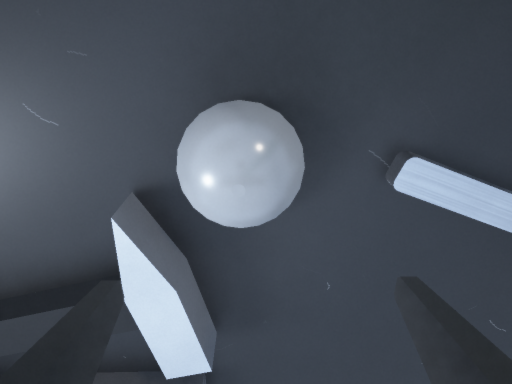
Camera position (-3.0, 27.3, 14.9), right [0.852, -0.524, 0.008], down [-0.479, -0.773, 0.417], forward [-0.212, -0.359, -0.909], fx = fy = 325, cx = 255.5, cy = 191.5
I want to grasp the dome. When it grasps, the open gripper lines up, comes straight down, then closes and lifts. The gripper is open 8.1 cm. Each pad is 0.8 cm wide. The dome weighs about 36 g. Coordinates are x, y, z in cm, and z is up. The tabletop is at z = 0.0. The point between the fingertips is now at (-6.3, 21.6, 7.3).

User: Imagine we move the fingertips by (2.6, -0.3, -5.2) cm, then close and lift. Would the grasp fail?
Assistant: Yes

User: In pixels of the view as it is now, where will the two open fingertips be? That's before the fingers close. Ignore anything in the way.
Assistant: (216, 184) and (406, 182)
